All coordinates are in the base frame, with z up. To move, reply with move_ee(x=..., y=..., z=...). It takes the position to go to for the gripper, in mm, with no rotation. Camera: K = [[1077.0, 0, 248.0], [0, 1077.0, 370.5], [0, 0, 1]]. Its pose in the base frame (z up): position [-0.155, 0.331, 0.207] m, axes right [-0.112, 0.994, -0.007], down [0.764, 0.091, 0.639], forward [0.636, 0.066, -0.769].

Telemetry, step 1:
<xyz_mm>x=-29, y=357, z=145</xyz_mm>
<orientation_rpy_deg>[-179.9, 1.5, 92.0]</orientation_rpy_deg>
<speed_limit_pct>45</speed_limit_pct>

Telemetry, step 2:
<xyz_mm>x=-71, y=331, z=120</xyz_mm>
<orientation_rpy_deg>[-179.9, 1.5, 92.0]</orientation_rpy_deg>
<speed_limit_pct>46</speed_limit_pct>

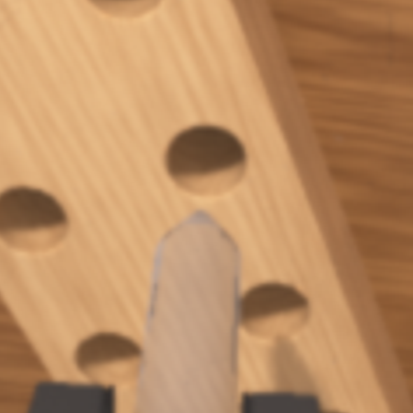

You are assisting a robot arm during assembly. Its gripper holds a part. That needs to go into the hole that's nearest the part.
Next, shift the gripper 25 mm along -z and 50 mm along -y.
move_ee(x=-71, y=281, z=95)
